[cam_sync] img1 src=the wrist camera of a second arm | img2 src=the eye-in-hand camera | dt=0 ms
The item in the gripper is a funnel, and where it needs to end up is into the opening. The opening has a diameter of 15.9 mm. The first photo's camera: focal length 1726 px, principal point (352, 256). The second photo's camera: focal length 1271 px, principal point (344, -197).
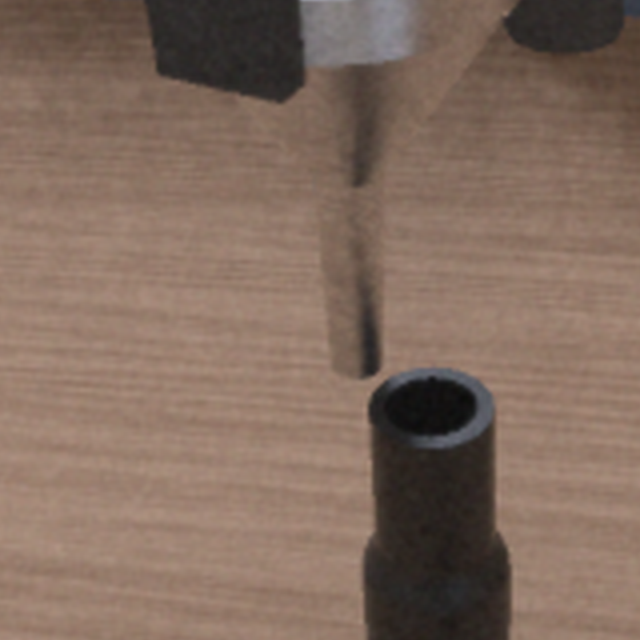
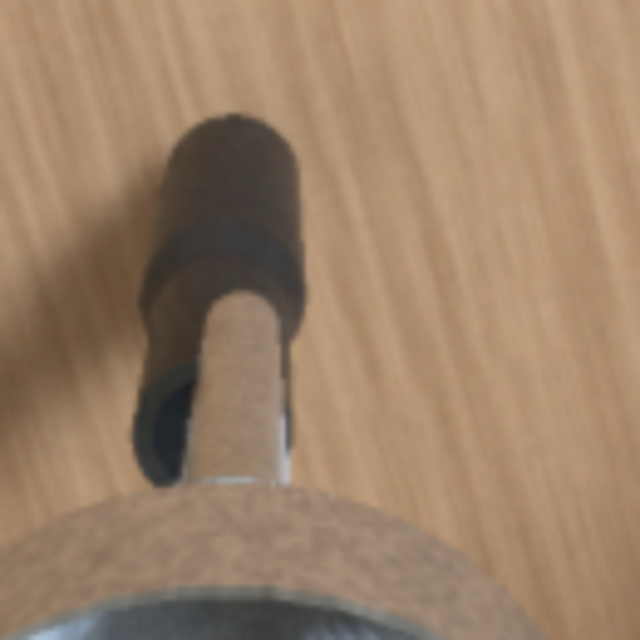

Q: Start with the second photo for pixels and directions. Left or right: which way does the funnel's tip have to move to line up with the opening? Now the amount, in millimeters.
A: left, 2.9 mm

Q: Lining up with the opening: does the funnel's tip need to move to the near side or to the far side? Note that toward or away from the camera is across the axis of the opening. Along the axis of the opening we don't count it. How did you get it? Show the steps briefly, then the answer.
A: The second photo: leading end at (241, 327), opening at (212, 434)
The first photo: leading end at (357, 363), opening at (431, 406)
Let g be the gap along the axis, d the offset away from the second photo's camera, and s the offset to the right in the second photo
s ≈ 2.9 mm
In the second photo it looks -12.5 mm out along the axis: 0.53 g + 0.85 d - 0.01 s = -12.5
In the first photo it looks 7.7 mm out along the axis: 0.77 g - 0.3 d + 0.56 s = 7.7
Solving: g = 1.7 mm, d = -15.8 mm
Answer: far side

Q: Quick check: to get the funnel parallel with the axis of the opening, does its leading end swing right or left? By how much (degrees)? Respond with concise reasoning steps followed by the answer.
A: Leading end at (241, 327)
50 mm back along its center line: (229, 612)
If it were straight, that would be at (229, 609)
The difference has a component of 0.1 px right
At about 11.14 px/mm, that's 0.1 / 11.14 = 0.0 mm
Its back end leans asin(0.0 / 50) = 0° that way
Answer: 0°
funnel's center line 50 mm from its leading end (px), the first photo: (344, 110)
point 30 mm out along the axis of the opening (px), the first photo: (427, 258)
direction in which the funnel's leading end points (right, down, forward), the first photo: [0.04, 0.82, 0.57]
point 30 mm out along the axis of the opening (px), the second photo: (200, 598)
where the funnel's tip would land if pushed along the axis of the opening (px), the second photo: (242, 320)
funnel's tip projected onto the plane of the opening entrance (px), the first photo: (358, 370)

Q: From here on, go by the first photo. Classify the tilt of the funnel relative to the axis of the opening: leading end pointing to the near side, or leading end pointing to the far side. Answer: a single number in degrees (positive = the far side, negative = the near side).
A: 0

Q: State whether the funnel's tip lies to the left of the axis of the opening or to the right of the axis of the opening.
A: left
